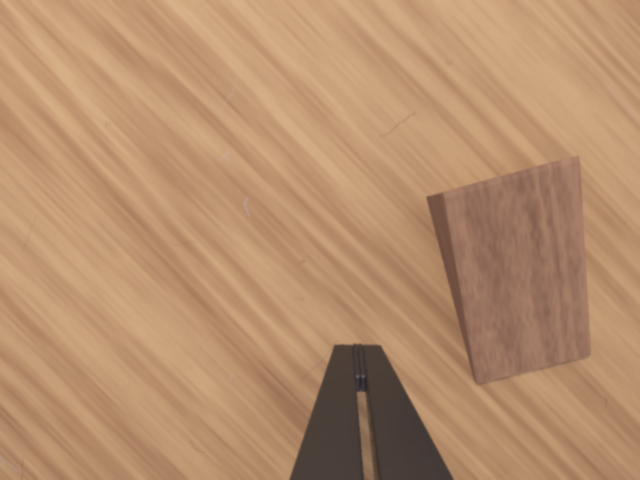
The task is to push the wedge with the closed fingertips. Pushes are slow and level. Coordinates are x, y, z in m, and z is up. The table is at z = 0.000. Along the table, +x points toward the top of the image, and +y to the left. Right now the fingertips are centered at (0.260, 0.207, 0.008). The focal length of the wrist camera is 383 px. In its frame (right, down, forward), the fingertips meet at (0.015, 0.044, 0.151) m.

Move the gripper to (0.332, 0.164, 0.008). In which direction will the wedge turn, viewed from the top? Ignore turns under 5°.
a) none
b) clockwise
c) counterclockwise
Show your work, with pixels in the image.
The push goes from (357, 350) to (470, 166).
In the image, it goes mostly up.
The center of mass is at (509, 252).
The push's line passes left of the center of mass.
Pushing up, left of the center of mass, turns it clockwise.
Answer: b

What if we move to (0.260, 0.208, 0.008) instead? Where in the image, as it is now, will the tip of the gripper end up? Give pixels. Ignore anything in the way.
(353, 350)
